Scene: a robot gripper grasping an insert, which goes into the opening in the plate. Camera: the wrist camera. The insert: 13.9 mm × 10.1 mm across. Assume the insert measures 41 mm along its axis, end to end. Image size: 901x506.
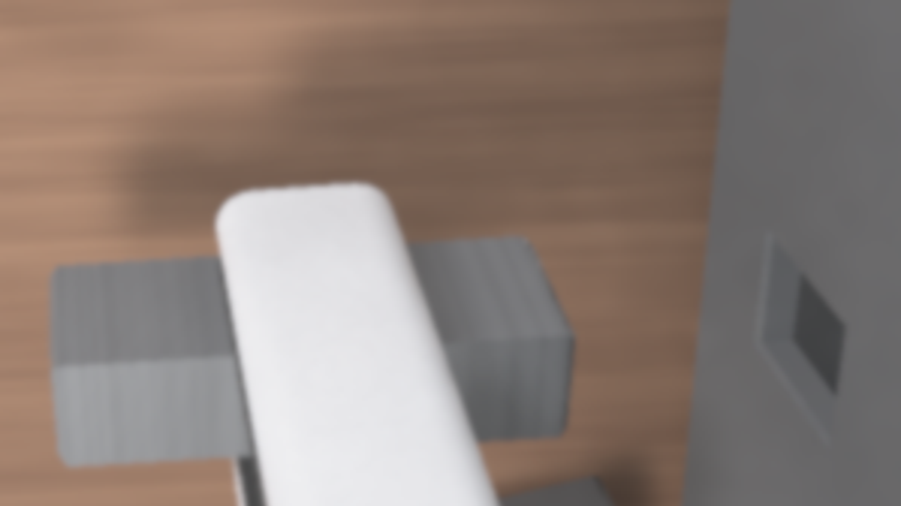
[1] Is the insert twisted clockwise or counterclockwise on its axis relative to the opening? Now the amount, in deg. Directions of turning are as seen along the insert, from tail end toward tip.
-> clockwise, 4°
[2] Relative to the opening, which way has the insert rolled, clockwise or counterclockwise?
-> clockwise
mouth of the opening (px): (797, 335)
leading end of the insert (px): (550, 333)
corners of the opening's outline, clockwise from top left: (768, 235), (843, 328), (827, 442), (756, 342)
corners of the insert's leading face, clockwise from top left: (533, 247), (576, 336), (567, 424), (527, 330)
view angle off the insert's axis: 76°
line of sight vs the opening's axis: 68°
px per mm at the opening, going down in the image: 12.5
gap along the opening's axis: 0.020 m
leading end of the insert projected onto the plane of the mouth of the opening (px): (795, 318)
